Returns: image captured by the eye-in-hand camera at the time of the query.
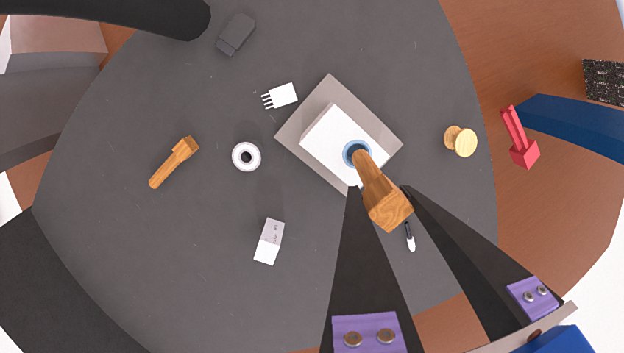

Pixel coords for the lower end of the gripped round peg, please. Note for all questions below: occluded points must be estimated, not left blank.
(360, 157)
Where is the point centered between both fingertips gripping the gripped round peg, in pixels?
(378, 188)
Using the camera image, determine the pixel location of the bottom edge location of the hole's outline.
(356, 164)
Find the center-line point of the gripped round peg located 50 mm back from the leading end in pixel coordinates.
(372, 178)
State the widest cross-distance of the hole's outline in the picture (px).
21 px
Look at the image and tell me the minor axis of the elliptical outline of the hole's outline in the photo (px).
20 px
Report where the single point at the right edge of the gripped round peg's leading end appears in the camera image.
(366, 157)
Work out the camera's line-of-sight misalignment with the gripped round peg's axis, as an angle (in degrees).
21.1°
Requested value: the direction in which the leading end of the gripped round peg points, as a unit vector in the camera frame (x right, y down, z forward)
[0.01, -0.39, 0.92]
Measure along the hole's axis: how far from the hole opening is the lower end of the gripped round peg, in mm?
Hard to tell from this far: roughly 0 to 22 mm. A closer look would settle it.
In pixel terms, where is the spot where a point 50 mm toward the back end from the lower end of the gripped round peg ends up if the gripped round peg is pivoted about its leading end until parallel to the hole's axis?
(372, 175)
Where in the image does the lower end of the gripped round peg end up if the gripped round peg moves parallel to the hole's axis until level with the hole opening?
(359, 156)
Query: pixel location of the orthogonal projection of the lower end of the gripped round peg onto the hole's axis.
(357, 155)
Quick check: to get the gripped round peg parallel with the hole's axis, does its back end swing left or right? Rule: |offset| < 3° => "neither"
neither
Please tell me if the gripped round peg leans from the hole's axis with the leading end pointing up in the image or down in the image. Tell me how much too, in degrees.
up, 2.1°
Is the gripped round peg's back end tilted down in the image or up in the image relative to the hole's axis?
down
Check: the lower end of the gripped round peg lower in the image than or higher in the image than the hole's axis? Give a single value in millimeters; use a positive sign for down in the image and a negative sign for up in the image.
1.5
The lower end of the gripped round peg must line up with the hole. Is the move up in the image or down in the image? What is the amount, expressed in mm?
up, 1.5 mm
